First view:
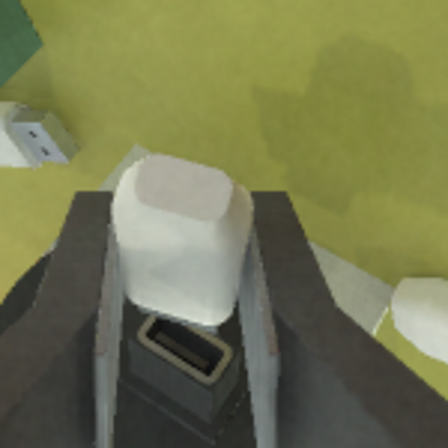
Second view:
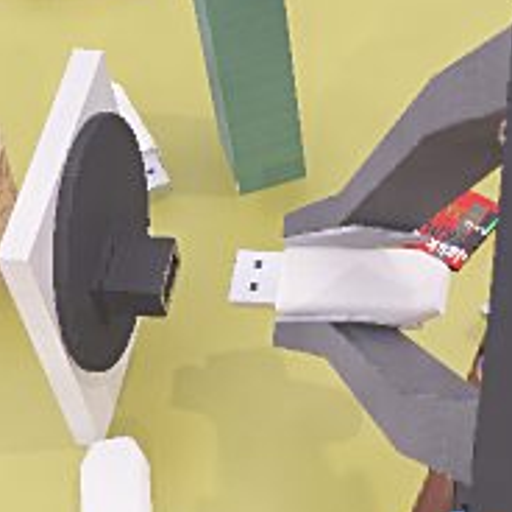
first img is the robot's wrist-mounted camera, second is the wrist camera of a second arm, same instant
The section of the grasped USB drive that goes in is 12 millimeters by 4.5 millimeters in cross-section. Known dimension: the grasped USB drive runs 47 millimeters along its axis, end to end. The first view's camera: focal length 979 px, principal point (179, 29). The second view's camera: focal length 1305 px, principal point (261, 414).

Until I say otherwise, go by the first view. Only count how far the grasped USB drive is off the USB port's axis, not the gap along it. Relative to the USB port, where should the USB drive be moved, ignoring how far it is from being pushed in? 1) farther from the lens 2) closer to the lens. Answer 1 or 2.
1
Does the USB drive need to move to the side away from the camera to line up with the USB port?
Yes
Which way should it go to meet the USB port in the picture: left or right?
Right
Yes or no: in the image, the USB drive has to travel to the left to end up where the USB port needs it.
No
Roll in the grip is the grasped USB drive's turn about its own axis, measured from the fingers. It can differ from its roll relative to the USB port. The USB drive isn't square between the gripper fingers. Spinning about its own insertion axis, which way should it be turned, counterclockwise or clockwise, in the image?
counterclockwise
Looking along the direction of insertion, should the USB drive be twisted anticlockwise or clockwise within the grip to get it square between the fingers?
anticlockwise
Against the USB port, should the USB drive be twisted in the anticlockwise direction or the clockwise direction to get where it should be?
clockwise
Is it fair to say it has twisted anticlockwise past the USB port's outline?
Yes
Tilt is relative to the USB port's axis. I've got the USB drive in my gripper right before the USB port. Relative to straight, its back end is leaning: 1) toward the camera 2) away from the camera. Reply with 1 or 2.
1
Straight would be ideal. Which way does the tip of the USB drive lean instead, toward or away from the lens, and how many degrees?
Away from the lens, 11°
